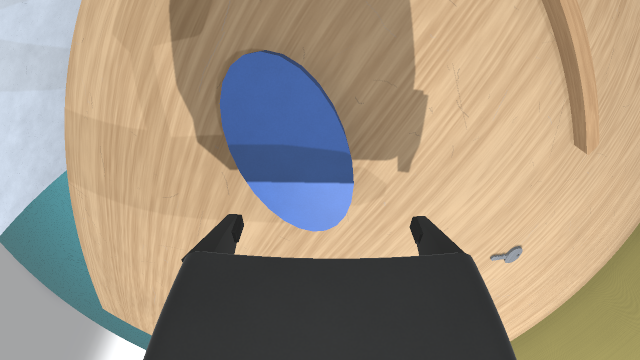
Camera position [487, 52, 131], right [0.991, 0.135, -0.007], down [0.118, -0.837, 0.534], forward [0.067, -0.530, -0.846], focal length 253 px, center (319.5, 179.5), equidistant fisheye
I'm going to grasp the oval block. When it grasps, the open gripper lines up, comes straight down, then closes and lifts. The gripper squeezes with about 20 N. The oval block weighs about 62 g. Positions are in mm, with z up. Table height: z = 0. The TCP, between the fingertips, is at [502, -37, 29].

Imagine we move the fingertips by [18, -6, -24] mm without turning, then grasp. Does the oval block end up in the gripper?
No.
